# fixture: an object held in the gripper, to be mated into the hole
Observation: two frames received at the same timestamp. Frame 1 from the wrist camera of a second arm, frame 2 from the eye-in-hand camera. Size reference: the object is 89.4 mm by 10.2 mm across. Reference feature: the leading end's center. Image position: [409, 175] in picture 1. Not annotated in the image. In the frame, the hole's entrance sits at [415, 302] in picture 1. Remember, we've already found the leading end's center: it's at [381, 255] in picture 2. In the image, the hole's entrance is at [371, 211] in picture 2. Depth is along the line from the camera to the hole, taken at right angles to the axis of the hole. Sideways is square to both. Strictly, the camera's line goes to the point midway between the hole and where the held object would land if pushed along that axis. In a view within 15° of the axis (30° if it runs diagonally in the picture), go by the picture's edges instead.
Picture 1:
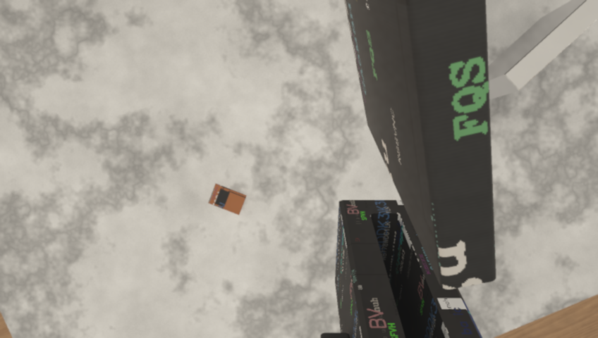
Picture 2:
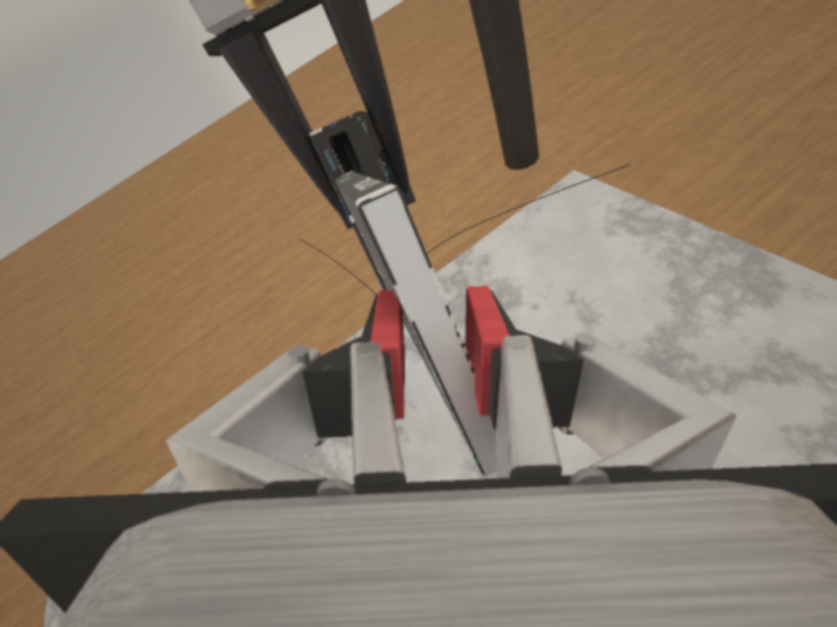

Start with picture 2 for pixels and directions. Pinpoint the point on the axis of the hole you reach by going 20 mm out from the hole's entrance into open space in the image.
[367, 219]
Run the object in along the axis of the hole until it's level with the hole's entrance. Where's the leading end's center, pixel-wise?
[385, 239]
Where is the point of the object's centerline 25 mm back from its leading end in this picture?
[388, 266]
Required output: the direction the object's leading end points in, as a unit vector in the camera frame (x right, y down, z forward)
[-0.23, -0.35, 0.91]
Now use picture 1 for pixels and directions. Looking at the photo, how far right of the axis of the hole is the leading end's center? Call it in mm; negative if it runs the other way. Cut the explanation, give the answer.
-6.8
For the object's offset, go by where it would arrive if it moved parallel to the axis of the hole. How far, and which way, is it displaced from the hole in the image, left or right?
6.8 mm left
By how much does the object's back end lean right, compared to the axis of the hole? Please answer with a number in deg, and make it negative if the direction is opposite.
-13
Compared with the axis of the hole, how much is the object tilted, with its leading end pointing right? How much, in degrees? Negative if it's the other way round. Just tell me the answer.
13
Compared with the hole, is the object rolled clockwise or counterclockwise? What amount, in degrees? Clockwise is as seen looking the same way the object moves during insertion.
0°
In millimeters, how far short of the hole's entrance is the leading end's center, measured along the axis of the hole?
30.1 mm
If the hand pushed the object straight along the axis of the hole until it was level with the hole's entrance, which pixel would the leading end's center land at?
[397, 258]
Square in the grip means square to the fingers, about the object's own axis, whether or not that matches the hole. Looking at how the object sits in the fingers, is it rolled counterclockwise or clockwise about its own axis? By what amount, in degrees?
counterclockwise, 20°
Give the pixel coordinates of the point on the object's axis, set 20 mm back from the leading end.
[400, 109]
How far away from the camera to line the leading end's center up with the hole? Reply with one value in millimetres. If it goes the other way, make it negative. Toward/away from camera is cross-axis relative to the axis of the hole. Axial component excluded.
-17.3
